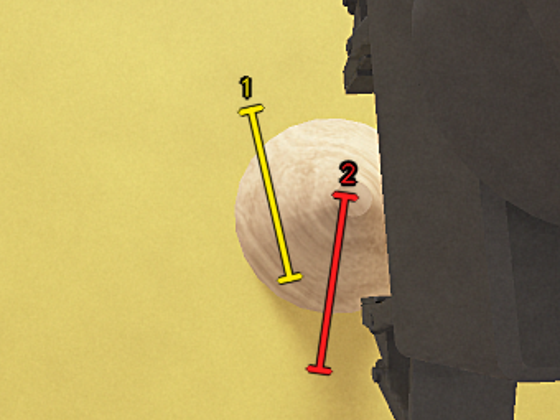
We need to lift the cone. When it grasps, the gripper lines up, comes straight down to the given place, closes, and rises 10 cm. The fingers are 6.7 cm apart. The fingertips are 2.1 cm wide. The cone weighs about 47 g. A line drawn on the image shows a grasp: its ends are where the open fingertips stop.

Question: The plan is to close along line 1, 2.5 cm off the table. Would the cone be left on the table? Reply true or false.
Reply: true
